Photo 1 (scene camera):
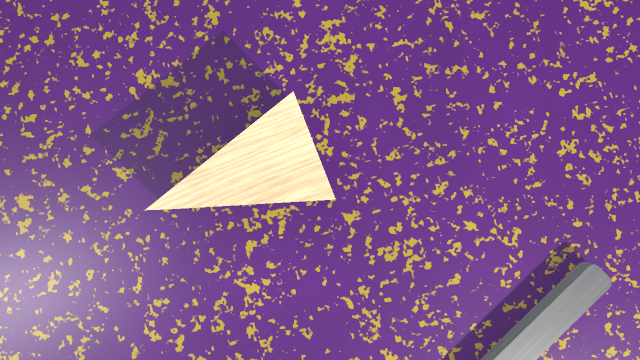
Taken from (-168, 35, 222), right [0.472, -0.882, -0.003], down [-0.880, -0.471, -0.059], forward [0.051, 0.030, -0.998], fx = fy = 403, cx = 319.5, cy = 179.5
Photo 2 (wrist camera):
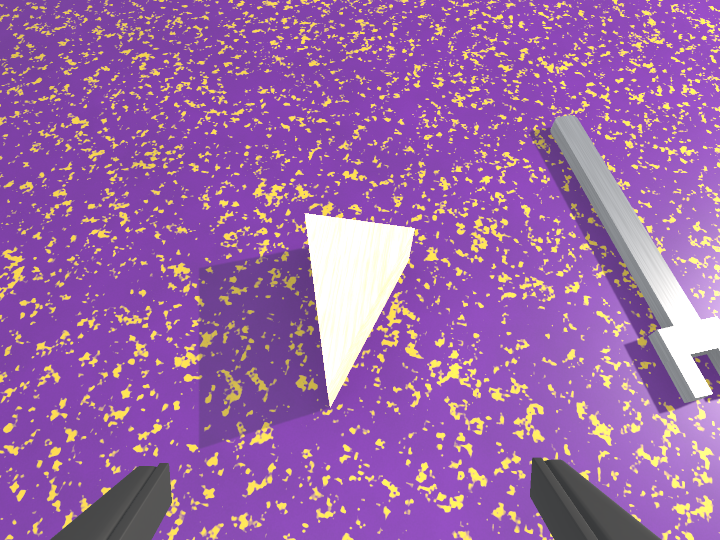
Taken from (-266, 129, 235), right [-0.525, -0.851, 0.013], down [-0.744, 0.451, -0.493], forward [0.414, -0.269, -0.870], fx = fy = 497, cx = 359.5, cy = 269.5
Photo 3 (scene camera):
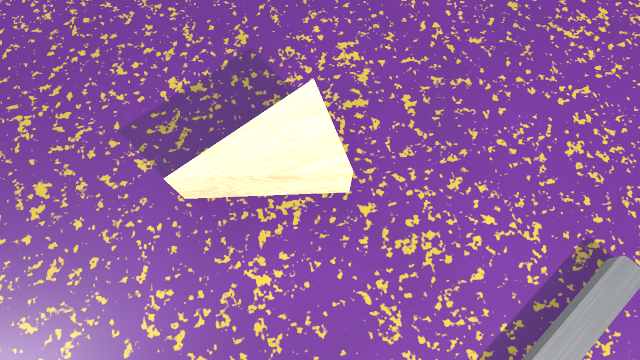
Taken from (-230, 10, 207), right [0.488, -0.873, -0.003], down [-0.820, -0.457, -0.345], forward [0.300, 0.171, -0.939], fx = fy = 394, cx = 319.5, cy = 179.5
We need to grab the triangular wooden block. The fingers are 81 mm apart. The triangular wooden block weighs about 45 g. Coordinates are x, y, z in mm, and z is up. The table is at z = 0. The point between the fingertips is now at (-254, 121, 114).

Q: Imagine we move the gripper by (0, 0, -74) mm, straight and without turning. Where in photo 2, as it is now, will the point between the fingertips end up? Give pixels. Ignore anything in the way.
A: (352, 505)

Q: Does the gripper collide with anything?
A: No.

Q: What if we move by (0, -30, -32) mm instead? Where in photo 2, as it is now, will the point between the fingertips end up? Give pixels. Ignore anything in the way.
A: (436, 436)

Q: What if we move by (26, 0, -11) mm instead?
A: (302, 396)
